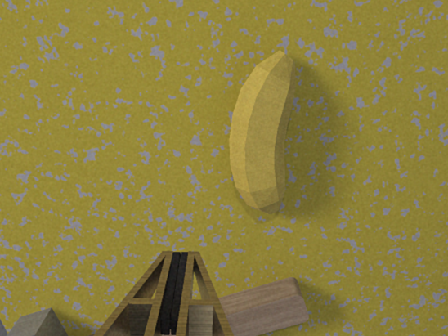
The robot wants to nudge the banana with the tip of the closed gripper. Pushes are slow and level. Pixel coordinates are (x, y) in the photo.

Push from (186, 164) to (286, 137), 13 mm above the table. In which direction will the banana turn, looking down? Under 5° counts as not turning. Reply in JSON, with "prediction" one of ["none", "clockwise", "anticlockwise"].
{"prediction": "anticlockwise"}
